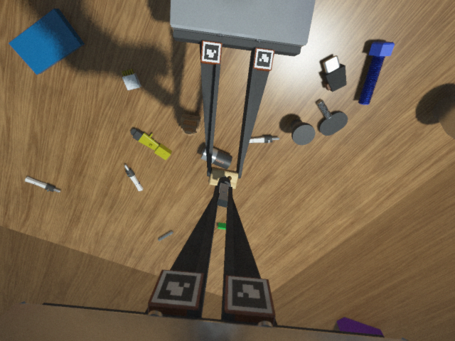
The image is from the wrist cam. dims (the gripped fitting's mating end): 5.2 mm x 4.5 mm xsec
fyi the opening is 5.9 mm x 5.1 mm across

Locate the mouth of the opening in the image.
[229, 178]

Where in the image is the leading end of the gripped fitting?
[224, 178]

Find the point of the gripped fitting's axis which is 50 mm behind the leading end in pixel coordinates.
[222, 197]

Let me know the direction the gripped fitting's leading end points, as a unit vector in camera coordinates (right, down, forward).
[0.05, -0.29, 0.96]

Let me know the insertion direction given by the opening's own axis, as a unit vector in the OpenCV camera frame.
[-0.11, -0.16, 0.98]

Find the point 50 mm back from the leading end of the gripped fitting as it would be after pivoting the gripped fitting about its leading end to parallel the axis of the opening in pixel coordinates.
[232, 190]

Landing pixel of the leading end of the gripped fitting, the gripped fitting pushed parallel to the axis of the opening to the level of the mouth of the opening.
[224, 177]

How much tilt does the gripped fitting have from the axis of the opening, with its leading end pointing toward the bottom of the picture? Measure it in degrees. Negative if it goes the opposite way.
-7

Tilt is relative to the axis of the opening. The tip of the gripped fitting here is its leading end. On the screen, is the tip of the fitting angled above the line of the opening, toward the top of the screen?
Yes

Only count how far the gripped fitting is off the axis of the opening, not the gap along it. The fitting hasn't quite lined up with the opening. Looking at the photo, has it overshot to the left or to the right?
It has overshot to the left.

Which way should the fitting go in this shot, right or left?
It should go right.

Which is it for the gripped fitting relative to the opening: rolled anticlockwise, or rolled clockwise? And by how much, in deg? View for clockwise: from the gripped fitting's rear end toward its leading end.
Unclear from this view: somewhere between 41° clockwise and 6° anticlockwise. A closer look or another angle would help.

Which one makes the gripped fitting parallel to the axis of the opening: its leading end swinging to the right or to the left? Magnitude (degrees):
left, 9°
